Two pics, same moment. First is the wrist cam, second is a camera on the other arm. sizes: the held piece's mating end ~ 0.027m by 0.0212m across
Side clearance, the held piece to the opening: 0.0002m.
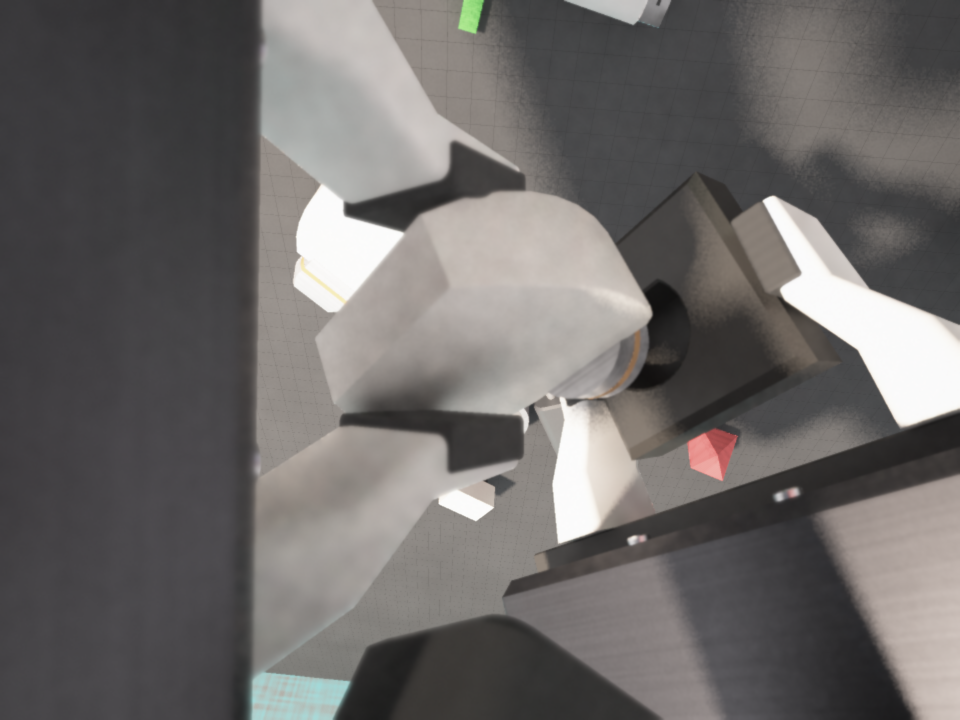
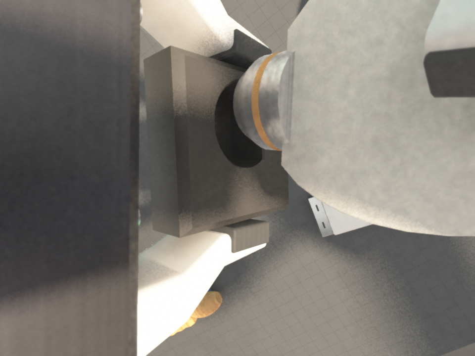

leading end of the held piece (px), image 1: (610, 344)
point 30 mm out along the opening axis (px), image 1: (554, 327)
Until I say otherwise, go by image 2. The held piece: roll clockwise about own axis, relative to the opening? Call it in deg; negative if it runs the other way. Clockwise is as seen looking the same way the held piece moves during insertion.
-1
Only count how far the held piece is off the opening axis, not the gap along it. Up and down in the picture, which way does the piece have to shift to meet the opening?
Down
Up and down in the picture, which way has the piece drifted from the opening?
Up
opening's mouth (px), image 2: (247, 125)
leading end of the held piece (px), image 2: (257, 105)
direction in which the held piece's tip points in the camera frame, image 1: [0.69, 0.04, 0.72]
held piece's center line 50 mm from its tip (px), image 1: (468, 327)
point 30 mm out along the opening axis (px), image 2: (339, 112)
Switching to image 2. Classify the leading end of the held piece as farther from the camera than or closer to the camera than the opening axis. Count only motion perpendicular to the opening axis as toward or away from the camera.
farther
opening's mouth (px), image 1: (637, 333)
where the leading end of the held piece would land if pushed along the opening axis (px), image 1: (619, 344)
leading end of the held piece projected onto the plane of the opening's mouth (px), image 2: (247, 107)
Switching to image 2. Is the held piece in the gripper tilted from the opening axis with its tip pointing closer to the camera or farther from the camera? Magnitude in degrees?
farther, 3°
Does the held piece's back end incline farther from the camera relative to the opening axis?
no
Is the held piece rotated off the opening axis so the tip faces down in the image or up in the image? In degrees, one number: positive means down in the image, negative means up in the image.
-5
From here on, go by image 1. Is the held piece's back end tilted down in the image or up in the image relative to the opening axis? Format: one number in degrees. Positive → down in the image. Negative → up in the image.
-2
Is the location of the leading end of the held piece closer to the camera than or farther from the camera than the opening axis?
farther
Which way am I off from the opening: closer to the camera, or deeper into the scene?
Deeper into the scene.
